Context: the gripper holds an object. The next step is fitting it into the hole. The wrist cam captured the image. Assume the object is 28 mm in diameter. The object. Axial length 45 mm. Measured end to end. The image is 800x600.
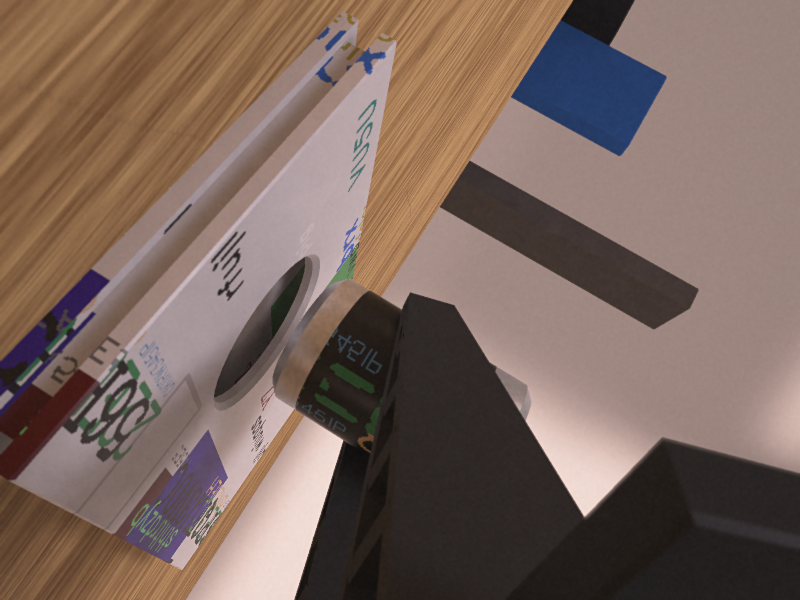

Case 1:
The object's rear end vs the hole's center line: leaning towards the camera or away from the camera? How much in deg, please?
0.4° away
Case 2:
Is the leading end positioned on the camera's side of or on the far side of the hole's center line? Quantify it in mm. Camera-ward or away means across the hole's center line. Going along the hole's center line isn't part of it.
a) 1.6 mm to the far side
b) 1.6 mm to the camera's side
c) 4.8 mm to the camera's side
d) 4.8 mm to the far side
b
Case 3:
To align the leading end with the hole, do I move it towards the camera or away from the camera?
Away
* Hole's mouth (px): (270, 332)
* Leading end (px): (306, 333)
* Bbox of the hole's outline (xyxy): [217, 259, 317, 405]
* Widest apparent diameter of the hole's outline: 172 px
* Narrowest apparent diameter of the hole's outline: 42 px
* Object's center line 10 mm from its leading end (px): (348, 359)
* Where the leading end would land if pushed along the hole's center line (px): (278, 316)
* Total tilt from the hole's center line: 0.5°
